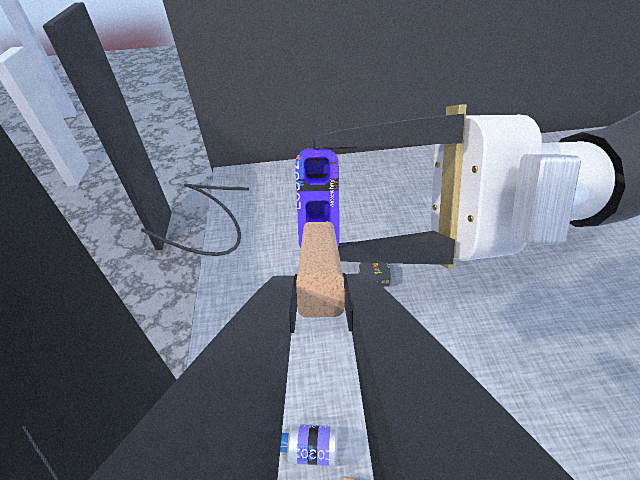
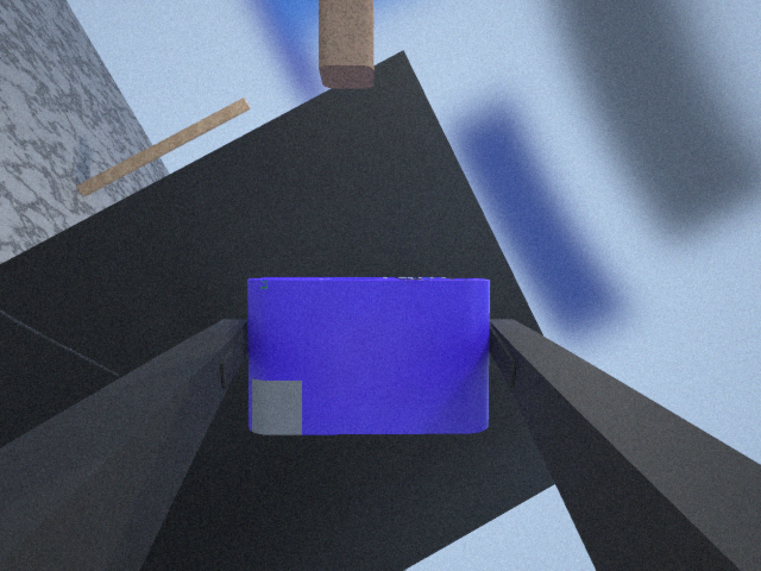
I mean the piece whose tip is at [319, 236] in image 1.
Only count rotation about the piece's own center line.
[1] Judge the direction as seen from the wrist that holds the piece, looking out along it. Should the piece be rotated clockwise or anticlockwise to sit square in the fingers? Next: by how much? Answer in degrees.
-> 0.0 degrees
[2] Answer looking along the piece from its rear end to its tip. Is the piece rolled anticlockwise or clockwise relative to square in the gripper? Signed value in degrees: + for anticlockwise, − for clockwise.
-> 0.0
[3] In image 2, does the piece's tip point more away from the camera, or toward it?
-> toward
